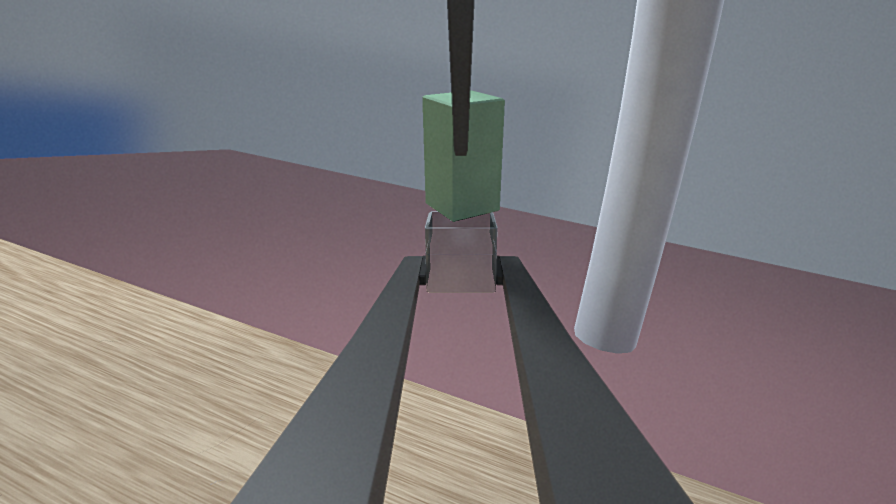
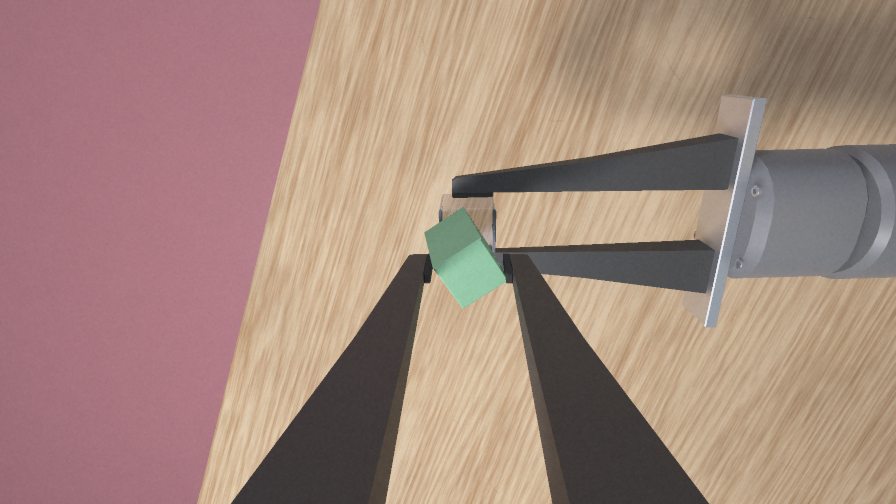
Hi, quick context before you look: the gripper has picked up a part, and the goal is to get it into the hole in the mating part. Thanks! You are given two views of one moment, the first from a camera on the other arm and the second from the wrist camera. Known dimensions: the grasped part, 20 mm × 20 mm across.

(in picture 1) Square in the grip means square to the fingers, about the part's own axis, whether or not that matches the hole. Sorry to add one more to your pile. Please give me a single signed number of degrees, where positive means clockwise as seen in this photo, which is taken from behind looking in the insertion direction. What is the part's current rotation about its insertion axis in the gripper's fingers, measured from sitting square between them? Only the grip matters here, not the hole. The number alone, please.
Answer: -32
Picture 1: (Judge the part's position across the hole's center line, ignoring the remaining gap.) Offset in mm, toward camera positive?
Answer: -5.0 mm
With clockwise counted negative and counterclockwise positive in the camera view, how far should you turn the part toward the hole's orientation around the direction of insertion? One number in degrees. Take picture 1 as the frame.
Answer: -32°
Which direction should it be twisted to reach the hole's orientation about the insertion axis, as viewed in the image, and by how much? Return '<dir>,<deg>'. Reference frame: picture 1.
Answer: clockwise,32
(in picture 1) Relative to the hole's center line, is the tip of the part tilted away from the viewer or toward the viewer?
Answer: away
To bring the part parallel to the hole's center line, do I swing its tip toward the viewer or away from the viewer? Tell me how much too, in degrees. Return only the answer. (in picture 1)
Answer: toward, 10°
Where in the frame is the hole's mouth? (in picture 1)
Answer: [461, 218]
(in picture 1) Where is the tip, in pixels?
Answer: [462, 207]
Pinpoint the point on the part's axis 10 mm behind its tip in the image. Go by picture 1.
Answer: [462, 182]
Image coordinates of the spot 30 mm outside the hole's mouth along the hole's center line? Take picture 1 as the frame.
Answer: [460, 134]
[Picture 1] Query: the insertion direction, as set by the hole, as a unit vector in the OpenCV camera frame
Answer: [0.01, 0.95, 0.31]
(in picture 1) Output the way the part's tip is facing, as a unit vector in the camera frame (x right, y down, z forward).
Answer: [0.01, 0.89, 0.46]
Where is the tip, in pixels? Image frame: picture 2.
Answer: [455, 237]
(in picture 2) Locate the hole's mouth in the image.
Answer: [467, 235]
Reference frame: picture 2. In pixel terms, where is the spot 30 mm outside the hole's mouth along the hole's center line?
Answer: [467, 262]
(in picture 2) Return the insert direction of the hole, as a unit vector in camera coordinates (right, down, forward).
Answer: [0.04, -0.38, 0.93]
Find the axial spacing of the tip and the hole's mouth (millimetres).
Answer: 3.0 mm
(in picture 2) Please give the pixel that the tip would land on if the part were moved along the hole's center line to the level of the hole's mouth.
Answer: [456, 234]
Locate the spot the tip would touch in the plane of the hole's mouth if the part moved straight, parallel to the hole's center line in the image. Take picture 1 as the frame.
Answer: [462, 215]
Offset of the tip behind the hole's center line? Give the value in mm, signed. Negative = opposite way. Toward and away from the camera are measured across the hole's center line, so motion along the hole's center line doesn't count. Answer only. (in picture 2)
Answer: -0.2
